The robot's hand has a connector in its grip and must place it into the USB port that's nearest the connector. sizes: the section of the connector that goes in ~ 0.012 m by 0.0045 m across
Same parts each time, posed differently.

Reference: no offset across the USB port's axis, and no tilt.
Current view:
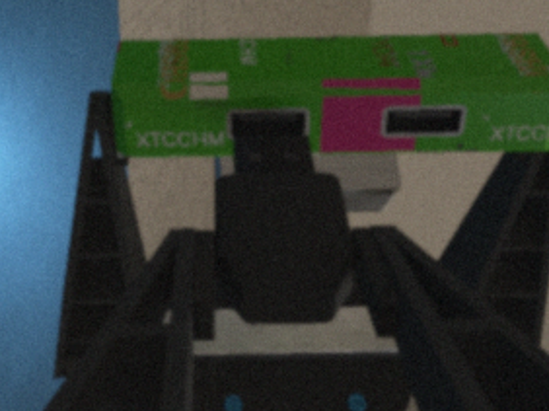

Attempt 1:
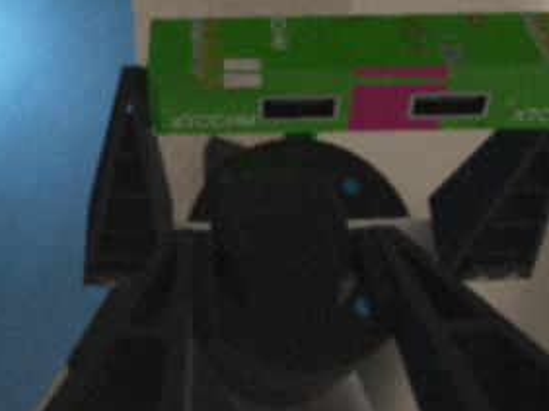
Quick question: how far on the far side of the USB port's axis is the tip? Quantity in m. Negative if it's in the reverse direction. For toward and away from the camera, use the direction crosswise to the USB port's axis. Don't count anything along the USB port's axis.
0.0004
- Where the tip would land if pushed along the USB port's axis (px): (257, 113)
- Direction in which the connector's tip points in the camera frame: [-0.06, -0.34, 0.94]
